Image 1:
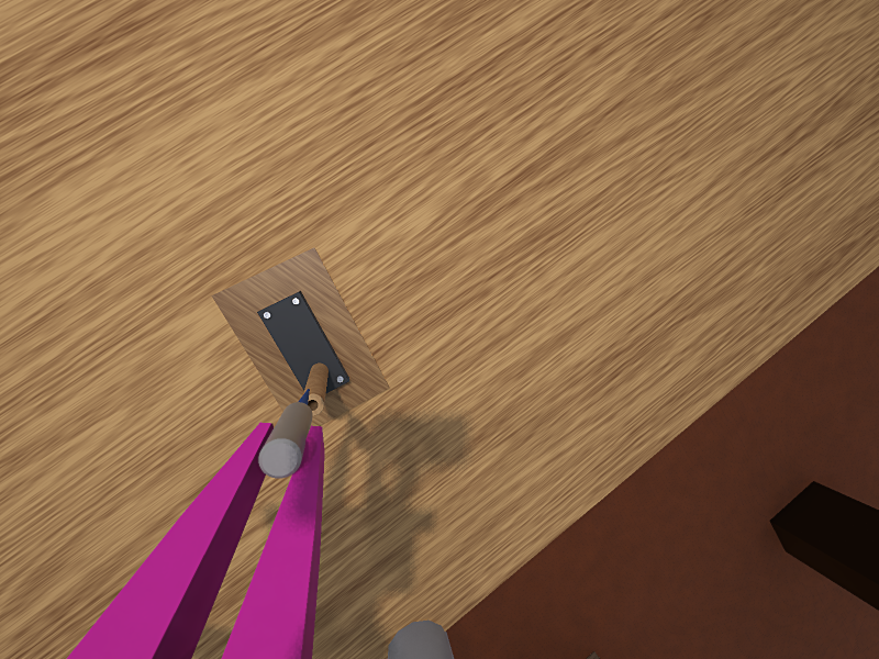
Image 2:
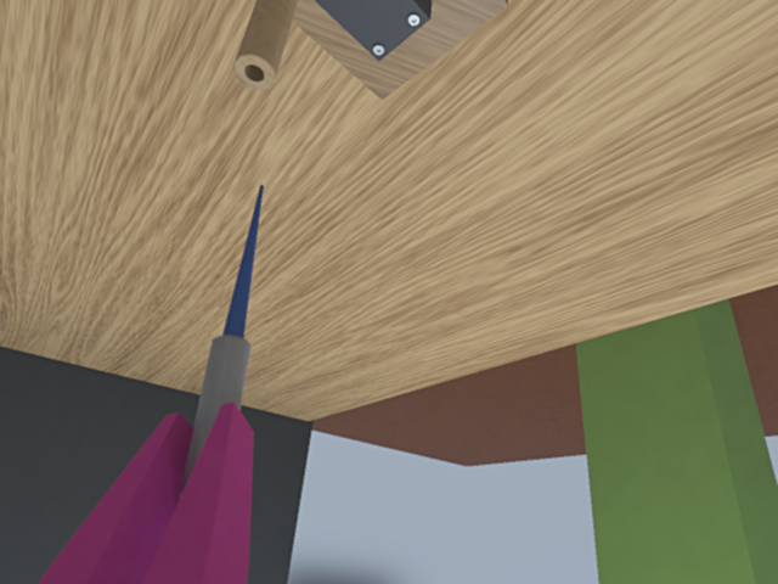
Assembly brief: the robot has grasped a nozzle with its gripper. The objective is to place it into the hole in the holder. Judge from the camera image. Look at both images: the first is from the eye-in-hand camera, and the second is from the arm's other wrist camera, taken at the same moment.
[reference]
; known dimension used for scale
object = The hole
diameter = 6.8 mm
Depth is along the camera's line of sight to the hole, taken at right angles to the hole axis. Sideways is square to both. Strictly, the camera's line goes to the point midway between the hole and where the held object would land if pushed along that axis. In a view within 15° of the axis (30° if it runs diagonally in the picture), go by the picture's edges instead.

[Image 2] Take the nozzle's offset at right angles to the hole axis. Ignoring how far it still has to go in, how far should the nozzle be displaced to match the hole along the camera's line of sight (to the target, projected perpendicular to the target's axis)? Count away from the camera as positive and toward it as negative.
-14 mm

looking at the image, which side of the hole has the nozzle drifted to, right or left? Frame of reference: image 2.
right

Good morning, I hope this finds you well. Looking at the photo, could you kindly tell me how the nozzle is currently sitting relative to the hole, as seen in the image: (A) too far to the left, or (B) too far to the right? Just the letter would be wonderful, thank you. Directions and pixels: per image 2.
B

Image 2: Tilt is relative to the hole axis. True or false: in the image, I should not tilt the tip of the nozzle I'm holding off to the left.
True

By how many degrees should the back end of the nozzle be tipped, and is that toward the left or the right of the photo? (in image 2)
4°, toward the left.

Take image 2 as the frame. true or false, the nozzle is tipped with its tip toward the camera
true

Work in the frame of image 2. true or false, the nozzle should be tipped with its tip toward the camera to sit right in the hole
false
